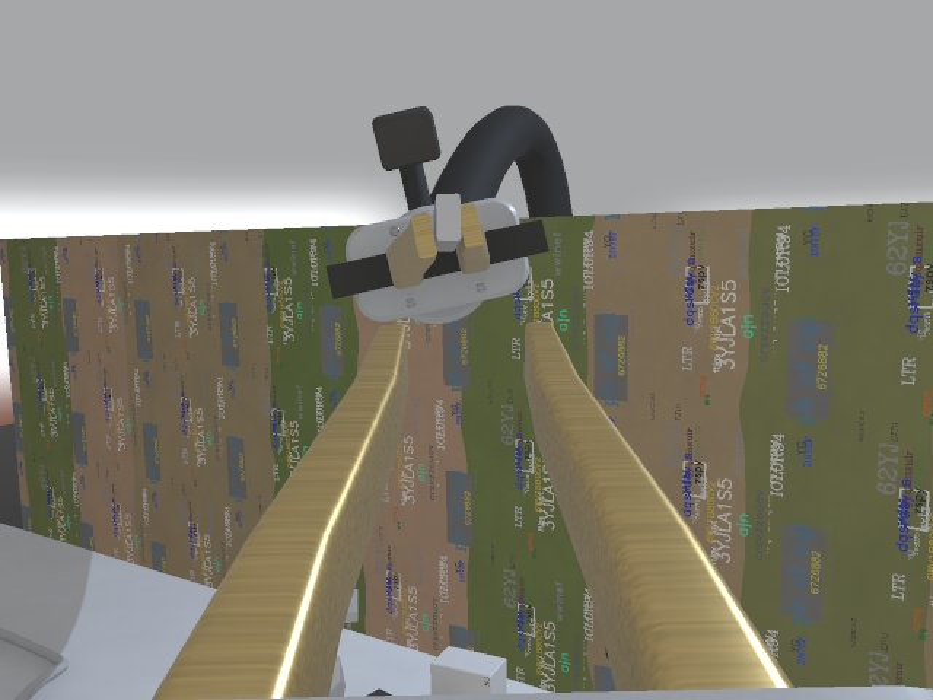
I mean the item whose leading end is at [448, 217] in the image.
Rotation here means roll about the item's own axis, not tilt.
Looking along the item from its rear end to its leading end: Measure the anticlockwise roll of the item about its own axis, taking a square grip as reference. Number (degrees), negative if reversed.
+11
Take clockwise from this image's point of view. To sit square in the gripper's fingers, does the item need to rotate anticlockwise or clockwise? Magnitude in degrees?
anticlockwise, 11°
